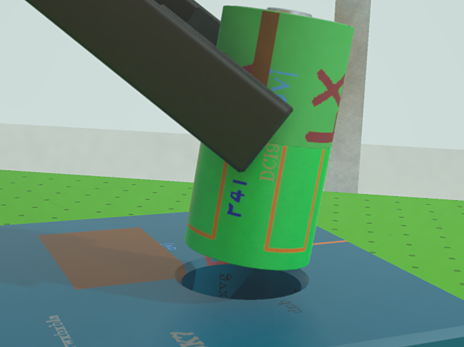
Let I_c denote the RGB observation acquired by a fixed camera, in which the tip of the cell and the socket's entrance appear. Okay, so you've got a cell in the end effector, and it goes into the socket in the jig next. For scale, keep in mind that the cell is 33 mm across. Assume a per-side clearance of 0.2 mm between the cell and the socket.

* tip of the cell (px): (246, 250)
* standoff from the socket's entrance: 10.8 mm
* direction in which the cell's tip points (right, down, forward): [-0.17, 0.97, 0.16]
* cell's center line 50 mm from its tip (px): (280, 60)
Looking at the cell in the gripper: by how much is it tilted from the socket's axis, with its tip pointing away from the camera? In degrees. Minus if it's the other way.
-2
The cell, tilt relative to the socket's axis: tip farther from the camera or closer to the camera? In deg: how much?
closer, 2°
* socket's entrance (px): (241, 275)
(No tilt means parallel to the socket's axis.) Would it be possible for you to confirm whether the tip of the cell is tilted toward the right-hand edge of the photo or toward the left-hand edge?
It is tilted toward the left-hand edge.
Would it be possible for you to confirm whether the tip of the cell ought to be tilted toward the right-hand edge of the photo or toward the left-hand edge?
It ought to be tilted toward the right-hand edge.
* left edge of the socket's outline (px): (181, 273)
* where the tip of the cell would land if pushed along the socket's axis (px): (244, 290)
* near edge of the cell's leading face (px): (246, 268)
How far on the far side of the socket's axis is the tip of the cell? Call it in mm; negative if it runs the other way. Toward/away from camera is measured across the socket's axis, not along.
-11.5
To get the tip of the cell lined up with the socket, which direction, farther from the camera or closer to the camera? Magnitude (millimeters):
farther, 11.5 mm
